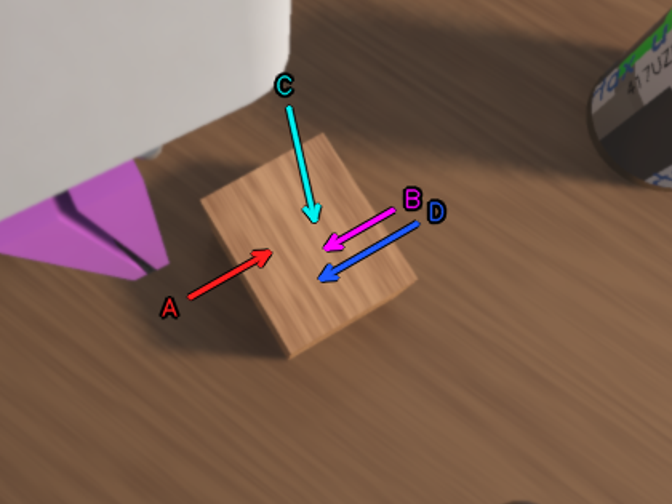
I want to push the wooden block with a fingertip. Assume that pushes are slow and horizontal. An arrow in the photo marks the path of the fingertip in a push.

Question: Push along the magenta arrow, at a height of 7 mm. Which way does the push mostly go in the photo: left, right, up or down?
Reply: left

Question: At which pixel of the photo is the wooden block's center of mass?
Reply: (304, 252)

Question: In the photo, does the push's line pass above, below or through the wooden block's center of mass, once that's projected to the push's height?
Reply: Through it

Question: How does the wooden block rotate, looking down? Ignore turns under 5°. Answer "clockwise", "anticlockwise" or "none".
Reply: none
